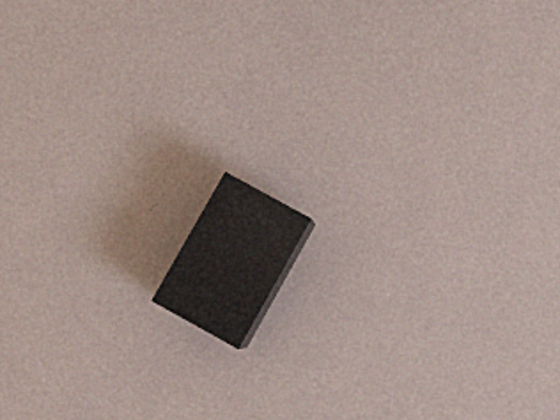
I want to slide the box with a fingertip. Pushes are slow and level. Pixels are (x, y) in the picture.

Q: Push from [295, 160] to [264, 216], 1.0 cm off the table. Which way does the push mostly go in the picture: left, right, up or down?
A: down

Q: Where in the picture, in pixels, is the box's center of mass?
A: [236, 261]

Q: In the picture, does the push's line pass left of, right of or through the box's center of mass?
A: Through it

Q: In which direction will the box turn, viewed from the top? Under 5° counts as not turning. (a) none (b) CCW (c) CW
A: a
